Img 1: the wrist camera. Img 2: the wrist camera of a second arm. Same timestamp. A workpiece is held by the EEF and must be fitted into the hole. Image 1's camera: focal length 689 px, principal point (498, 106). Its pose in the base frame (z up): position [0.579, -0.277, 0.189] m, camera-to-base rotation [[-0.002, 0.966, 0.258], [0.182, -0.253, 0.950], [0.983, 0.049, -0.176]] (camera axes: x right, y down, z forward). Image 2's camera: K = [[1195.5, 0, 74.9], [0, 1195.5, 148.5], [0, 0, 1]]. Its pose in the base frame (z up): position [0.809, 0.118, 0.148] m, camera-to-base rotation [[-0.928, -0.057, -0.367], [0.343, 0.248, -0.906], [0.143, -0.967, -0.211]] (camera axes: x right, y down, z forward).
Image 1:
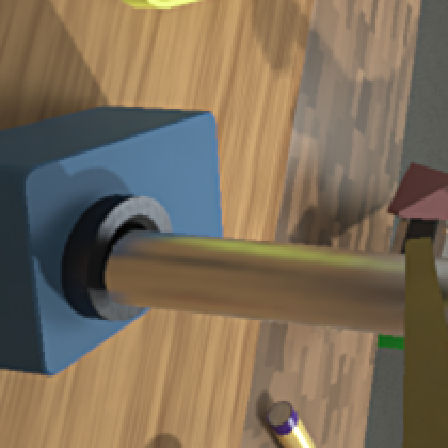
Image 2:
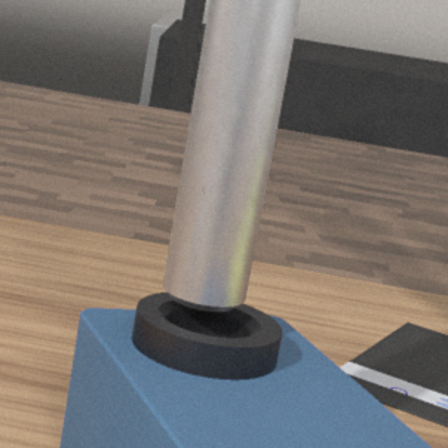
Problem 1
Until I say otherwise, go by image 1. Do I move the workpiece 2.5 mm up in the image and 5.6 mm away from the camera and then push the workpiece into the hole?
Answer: Yes. It's already straight, so go ahead.

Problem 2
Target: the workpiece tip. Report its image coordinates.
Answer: (126, 266)

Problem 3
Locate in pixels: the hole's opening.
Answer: (133, 257)

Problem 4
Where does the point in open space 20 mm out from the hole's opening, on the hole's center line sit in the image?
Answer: (197, 264)

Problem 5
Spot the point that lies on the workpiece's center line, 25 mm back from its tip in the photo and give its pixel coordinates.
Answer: (208, 274)

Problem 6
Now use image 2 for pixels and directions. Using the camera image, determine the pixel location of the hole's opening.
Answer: (209, 317)

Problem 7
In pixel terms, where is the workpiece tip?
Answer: (202, 299)

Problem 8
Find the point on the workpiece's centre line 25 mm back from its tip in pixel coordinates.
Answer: (219, 200)

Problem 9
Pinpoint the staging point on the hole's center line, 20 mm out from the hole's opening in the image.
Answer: (223, 237)

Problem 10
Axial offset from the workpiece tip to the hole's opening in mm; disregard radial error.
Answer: 2.4 mm

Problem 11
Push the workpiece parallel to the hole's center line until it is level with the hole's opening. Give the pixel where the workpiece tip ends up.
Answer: (200, 308)

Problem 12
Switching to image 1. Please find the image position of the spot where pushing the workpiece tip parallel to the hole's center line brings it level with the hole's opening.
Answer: (118, 265)
